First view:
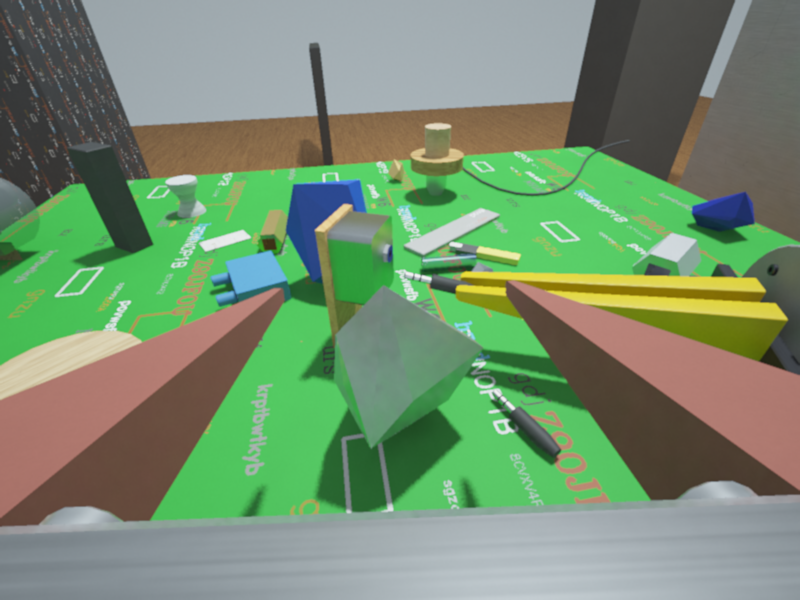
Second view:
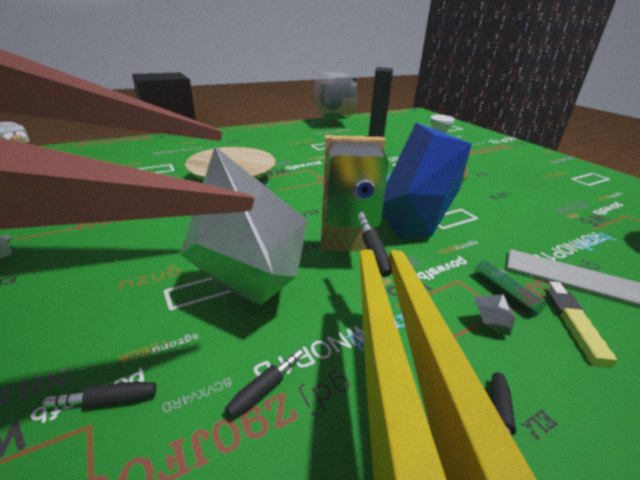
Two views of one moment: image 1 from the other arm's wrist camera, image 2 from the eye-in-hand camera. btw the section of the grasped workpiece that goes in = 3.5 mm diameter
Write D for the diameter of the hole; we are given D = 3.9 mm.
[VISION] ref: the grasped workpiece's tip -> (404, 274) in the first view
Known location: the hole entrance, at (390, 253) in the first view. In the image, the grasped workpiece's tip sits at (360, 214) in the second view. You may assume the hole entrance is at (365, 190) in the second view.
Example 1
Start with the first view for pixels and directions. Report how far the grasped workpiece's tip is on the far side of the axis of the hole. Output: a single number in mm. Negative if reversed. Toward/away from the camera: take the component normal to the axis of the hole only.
3.2
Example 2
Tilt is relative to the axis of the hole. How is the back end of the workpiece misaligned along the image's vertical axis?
Tilted down
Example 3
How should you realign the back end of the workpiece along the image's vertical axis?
Tilt it up
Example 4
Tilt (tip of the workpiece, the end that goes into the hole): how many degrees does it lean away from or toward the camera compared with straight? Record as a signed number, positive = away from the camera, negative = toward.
-17.7°
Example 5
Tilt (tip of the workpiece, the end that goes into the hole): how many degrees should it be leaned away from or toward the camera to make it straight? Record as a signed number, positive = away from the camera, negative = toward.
17.7°
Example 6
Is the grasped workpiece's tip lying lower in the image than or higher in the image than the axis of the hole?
Lower
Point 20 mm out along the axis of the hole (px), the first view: (429, 259)
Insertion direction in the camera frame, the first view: [-0.95, -0.16, 0.26]
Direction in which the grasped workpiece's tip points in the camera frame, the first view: [-0.97, -0.23, -0.06]
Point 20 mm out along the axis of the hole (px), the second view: (370, 208)
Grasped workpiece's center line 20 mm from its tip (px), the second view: (373, 243)
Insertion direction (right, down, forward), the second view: [-0.02, -0.53, 0.84]
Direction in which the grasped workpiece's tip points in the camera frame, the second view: [-0.22, -0.71, 0.67]
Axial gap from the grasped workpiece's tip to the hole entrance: 7.8 mm
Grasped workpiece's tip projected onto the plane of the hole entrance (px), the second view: (359, 207)
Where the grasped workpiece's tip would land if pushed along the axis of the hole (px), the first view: (389, 272)
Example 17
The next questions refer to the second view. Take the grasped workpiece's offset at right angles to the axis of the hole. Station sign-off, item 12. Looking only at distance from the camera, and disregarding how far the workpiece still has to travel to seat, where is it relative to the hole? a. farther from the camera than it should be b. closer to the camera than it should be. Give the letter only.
a
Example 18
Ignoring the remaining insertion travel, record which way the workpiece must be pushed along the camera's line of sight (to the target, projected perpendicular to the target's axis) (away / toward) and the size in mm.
Toward, 8.4 mm
